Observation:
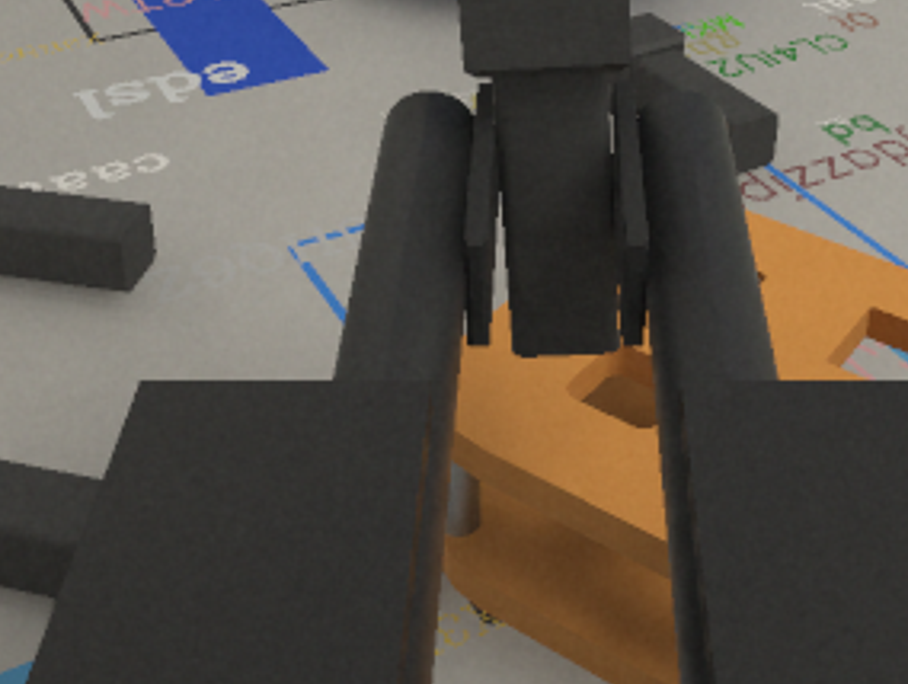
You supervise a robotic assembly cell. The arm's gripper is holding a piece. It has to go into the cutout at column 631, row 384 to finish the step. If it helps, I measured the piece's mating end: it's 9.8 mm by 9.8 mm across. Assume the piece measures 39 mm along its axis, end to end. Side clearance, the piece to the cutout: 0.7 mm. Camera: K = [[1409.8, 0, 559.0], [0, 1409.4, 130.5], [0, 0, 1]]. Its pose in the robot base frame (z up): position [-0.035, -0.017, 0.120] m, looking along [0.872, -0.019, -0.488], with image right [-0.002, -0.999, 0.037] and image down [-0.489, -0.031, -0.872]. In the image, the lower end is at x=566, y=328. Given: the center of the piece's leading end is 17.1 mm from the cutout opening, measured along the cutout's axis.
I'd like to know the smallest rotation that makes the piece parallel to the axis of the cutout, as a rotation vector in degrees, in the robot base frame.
[5, -8, 0]
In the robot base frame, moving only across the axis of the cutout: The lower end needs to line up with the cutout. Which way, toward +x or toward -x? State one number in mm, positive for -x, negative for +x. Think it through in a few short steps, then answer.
Move to the right ≈ 6.8 mm, along [-0.07, -1.00, 0.00]
Move away from the viewer ≈ 13.6 mm, along [1.00, -0.07, 0.00]
x: 6.8 × -0.07 + 13.6 × 1.0 = 13.1 mm
=> -13.1
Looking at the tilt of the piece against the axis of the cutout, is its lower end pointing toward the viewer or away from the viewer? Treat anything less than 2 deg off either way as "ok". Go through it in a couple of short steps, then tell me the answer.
If it were straight, the piece would be seen about 53° from end-on
It's seen about 61° from end-on
Its back end leans 61 - 53 = 8° away from the viewer, so its lower end points toward the viewer
=> Toward
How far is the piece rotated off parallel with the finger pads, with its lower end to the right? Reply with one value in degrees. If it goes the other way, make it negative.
3
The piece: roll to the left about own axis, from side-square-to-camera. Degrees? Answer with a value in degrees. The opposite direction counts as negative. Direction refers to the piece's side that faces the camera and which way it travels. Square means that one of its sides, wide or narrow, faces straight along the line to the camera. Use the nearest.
2
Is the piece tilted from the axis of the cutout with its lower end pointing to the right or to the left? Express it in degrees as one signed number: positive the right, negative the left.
6
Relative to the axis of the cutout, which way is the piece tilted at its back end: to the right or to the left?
Left
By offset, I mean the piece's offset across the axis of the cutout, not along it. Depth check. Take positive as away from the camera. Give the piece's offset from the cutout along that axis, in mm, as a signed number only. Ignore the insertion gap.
-13.6
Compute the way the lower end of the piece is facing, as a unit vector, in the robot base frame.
[-0.14, -0.09, -0.99]
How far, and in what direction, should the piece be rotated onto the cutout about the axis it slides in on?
34 degrees clockwise
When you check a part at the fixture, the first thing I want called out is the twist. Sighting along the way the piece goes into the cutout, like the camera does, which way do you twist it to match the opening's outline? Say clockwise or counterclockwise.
clockwise
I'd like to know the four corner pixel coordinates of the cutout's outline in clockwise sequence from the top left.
x=559, y=391, x=614, y=339, x=702, y=377, x=649, y=433
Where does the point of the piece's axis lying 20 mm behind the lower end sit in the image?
x=553, y=127
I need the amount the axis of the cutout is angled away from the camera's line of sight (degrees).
51
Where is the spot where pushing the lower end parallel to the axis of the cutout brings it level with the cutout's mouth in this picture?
x=559, y=468
